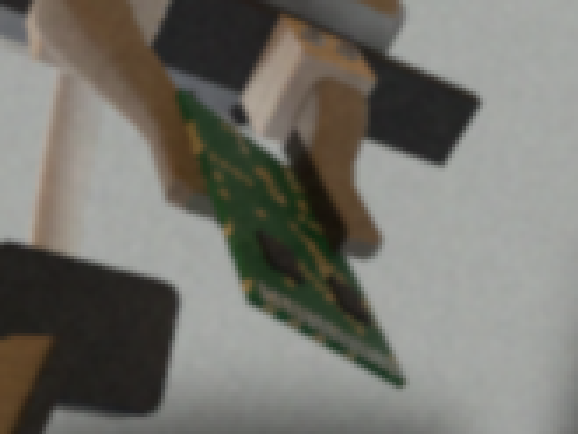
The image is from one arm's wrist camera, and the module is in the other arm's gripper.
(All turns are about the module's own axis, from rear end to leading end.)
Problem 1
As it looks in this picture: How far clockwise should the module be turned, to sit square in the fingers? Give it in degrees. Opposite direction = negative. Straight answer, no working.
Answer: -18
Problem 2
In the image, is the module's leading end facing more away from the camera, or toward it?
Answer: Toward
